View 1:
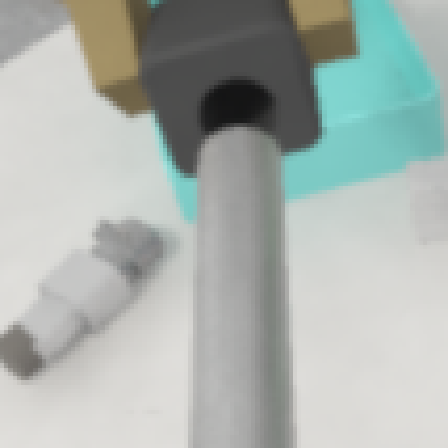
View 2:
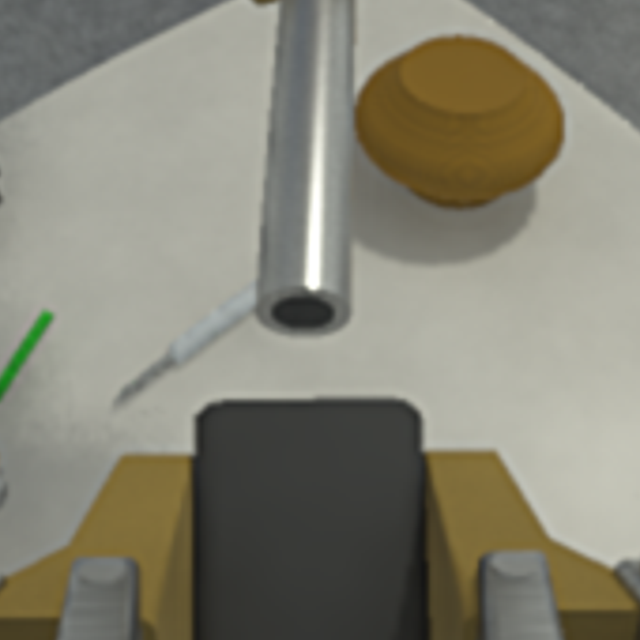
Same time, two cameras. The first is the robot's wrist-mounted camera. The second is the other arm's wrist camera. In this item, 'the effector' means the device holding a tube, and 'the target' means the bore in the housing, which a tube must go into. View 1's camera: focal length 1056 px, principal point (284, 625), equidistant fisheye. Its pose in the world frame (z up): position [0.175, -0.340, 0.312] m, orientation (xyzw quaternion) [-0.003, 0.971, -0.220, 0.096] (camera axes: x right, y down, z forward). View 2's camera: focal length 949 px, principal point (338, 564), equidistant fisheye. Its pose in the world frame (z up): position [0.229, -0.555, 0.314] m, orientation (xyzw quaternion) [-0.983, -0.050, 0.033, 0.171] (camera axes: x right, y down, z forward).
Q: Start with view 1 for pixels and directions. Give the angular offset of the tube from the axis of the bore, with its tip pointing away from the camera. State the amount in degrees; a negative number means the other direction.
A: -8
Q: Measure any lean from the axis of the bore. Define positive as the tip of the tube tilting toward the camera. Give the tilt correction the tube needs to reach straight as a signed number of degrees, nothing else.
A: -8
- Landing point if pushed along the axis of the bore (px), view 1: (239, 114)
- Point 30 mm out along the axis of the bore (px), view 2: (303, 240)
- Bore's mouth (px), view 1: (238, 114)
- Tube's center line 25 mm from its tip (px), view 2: (308, 180)
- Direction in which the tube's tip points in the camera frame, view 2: [-0.02, 0.96, -0.30]
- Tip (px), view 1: (240, 161)
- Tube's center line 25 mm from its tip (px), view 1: (240, 259)
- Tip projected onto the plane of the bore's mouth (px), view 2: (303, 433)
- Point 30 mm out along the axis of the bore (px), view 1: (239, 196)
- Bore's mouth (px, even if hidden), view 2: (304, 432)
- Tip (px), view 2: (302, 313)
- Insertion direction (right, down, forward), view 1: [-0.04, -0.80, 0.60]
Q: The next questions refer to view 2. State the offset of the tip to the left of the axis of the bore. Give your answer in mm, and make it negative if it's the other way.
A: 0.1
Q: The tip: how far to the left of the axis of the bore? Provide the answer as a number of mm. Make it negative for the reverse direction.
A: 0.1
